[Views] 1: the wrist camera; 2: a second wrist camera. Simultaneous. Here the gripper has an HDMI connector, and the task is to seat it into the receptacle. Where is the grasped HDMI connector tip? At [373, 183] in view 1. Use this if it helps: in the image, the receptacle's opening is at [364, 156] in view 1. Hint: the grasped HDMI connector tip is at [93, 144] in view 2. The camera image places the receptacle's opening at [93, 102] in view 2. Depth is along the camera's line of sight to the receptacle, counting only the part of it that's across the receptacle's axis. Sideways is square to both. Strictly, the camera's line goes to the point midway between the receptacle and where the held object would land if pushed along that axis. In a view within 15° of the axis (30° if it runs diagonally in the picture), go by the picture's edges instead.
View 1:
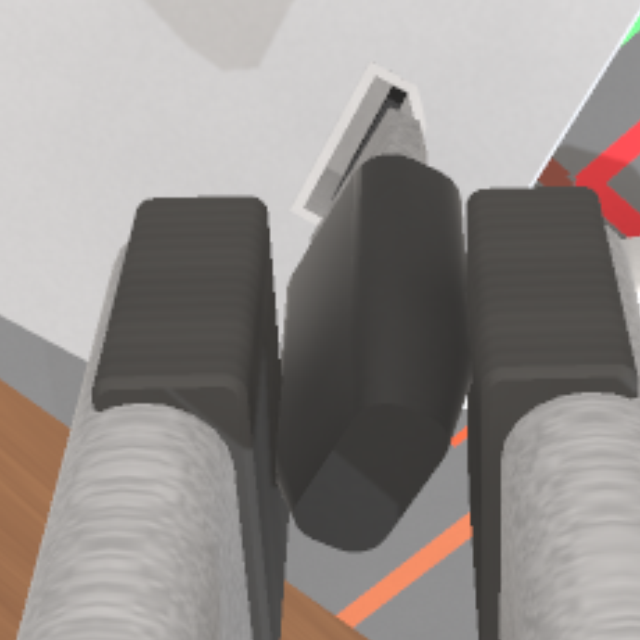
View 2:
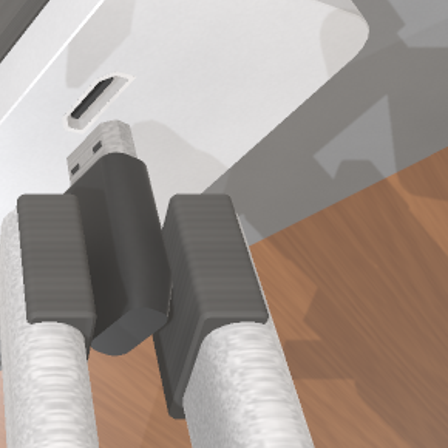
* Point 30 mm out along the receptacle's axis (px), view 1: [282, 327]
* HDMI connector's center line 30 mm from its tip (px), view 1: [370, 418]
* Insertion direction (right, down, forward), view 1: [0.19, -0.42, 0.89]
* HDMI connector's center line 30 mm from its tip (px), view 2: [121, 295]
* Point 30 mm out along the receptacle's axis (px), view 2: [151, 250]
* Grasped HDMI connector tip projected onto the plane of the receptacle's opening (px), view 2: [80, 108]
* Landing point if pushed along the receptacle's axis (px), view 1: [390, 145]
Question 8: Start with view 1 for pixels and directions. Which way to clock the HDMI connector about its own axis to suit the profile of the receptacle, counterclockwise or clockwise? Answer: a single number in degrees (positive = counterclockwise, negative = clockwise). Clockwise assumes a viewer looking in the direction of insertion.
+2
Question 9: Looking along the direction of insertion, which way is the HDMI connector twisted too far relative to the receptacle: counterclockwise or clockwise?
clockwise
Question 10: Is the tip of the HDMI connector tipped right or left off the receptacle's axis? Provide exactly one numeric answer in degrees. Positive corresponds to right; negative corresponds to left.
-12
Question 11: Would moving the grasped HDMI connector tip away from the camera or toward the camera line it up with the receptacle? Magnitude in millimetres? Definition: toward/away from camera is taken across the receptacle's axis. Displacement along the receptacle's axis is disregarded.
Away, 2.1 mm
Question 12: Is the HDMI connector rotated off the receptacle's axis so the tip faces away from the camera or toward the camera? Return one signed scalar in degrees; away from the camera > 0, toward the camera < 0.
-2
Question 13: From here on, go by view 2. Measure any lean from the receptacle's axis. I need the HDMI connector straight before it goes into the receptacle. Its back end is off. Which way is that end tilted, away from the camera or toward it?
Toward the camera.
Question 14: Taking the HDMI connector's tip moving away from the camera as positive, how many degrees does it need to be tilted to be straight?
-10°
